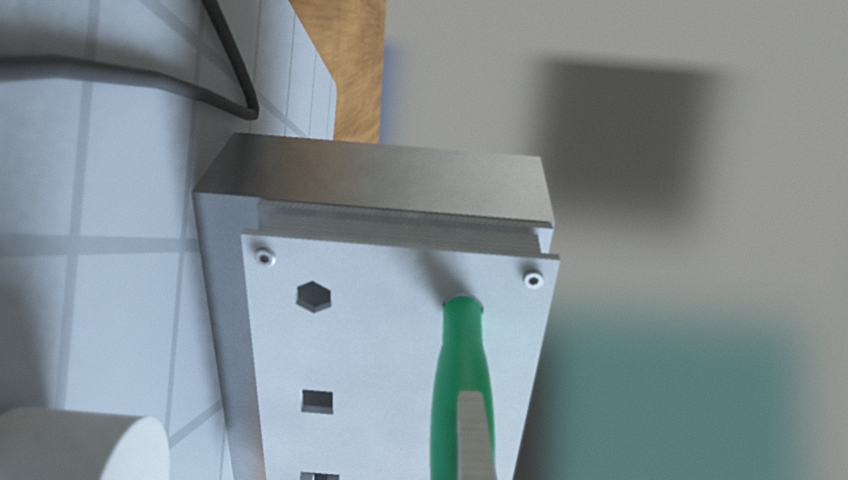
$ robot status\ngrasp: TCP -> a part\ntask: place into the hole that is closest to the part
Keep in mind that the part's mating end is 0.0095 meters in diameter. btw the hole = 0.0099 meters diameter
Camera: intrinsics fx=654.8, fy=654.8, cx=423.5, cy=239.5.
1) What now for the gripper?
It's lined up and straight, so push it straight in.
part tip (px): [462, 310]
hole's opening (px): [462, 309]
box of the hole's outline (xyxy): [442, 293, 482, 324]
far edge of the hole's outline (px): [462, 324]
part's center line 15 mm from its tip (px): [462, 351]
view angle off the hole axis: 39 deg
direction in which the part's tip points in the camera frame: [0.05, -0.54, 0.84]
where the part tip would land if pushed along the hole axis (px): [462, 309]
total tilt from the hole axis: 0 deg
